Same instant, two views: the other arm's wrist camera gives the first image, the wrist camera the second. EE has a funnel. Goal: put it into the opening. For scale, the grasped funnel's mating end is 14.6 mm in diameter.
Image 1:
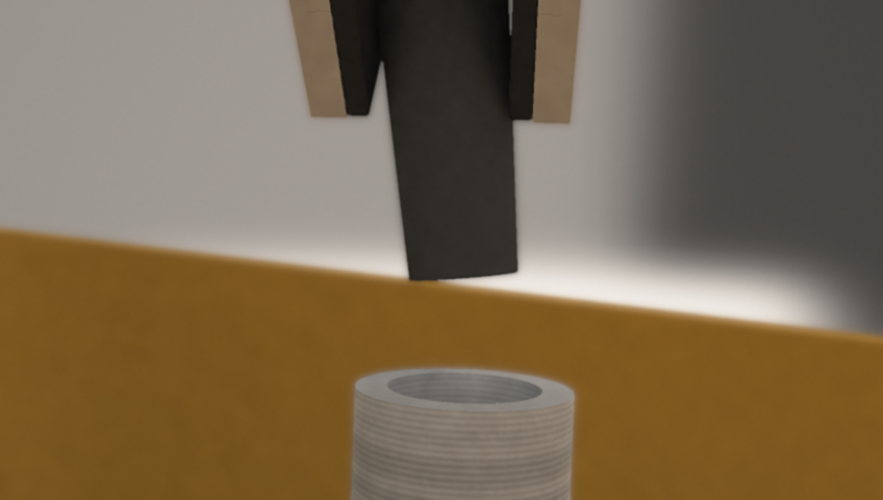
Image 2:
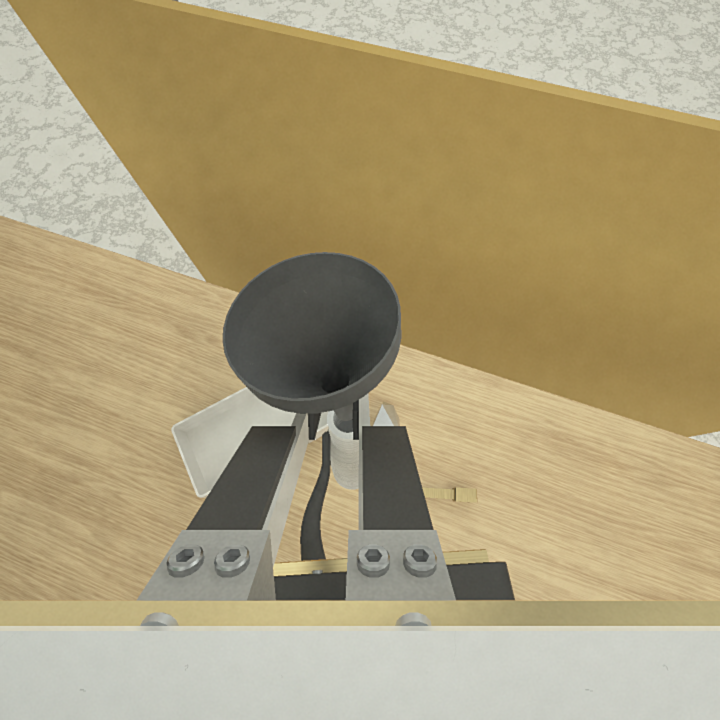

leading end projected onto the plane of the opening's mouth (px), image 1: [459, 386]
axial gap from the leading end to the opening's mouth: 11.7 mm
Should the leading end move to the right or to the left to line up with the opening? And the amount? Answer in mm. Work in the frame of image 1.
right, 0.5 mm
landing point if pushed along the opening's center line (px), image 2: [347, 418]
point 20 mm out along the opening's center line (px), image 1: [471, 197]
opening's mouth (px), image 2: [348, 418]
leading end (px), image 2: [346, 410]
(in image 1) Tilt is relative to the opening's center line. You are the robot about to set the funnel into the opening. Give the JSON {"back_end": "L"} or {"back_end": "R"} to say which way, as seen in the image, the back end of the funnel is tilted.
{"back_end": "L"}
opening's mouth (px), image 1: [464, 387]
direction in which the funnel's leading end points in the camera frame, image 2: [0.11, 0.49, 0.86]
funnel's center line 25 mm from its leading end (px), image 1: [445, 38]
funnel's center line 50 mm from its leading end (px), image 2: [328, 362]
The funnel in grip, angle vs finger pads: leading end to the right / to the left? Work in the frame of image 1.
right
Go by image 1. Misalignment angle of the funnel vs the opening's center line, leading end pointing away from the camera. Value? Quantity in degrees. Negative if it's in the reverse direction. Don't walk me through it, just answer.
-1
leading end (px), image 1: [463, 276]
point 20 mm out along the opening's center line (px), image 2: [347, 403]
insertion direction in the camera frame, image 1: [-0.04, 1.00, 0.04]
